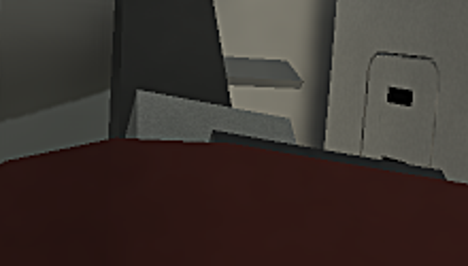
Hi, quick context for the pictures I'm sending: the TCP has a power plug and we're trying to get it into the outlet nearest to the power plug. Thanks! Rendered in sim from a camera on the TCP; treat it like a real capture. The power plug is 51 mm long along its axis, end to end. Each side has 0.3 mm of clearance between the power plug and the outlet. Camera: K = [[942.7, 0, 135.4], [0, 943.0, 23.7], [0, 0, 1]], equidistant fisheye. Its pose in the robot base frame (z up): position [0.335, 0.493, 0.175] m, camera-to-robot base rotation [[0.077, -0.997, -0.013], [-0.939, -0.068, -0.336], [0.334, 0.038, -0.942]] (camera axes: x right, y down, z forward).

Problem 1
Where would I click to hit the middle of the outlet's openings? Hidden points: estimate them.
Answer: (396, 131)
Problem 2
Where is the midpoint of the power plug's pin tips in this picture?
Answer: (283, 108)
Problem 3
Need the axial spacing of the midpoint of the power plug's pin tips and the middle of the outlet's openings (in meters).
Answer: 0.026 m
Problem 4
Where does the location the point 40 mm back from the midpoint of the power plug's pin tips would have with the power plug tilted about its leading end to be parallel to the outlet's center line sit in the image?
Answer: (43, 98)
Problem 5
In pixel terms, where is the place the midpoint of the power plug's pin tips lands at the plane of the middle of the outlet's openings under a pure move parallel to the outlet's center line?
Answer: (410, 111)
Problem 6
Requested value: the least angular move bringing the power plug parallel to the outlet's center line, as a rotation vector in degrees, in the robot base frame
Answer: [0, 0, 0]
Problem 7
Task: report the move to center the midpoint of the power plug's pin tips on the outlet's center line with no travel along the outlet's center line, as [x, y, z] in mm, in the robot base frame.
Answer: [-4.0, 0.0, -3.5]
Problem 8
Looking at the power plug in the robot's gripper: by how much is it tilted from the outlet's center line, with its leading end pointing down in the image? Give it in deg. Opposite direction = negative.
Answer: 0
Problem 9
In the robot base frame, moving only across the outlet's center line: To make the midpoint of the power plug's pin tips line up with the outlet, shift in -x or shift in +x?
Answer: -x
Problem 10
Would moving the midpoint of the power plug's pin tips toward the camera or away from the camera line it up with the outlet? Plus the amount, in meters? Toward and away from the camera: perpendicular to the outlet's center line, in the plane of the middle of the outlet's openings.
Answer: away, 0.004 m
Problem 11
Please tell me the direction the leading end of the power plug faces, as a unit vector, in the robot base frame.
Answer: [-0.01, -1.00, 0.01]
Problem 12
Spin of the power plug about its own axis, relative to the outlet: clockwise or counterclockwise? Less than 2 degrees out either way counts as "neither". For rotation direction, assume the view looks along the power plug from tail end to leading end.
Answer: clockwise
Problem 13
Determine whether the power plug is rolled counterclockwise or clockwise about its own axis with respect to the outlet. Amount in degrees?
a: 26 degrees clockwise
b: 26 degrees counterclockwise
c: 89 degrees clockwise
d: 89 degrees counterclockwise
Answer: a
